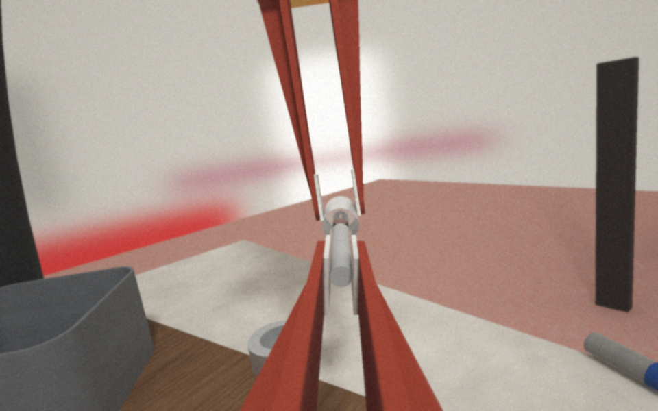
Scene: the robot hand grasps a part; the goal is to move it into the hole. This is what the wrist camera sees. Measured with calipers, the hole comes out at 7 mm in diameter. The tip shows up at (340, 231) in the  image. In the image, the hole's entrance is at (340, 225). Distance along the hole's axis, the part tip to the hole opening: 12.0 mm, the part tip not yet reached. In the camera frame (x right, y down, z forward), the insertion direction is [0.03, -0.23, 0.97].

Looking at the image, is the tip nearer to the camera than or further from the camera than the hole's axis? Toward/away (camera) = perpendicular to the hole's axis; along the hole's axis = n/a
nearer

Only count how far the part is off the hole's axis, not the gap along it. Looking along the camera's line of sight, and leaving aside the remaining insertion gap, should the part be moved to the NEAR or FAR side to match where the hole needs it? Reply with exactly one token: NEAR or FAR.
FAR
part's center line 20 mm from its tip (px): (340, 247)
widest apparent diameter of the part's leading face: 16 px
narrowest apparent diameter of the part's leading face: 16 px
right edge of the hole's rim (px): (348, 225)
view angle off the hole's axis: 16°
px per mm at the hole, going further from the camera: 2.2
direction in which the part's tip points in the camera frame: [0.03, -0.23, 0.97]
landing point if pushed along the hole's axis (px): (340, 223)
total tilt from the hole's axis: 0°
